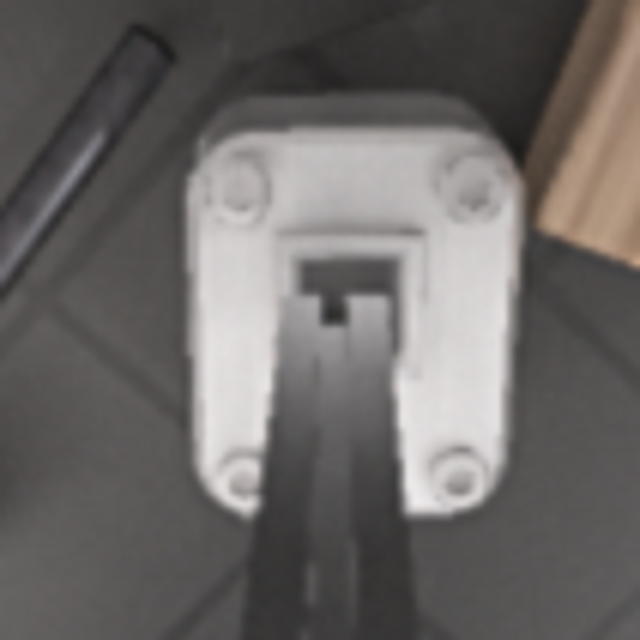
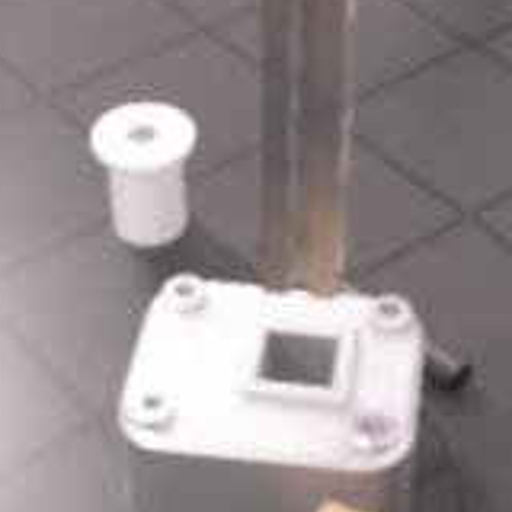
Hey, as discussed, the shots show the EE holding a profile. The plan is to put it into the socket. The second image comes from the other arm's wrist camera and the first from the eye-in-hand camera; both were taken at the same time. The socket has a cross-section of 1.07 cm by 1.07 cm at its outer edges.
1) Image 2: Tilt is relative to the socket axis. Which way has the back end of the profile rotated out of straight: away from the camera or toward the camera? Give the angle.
Away from the camera, 2°
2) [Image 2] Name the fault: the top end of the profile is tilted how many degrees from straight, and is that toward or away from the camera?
2 degrees away from the camera
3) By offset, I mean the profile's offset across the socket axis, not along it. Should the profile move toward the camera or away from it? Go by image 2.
toward
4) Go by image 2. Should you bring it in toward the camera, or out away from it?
In toward the camera
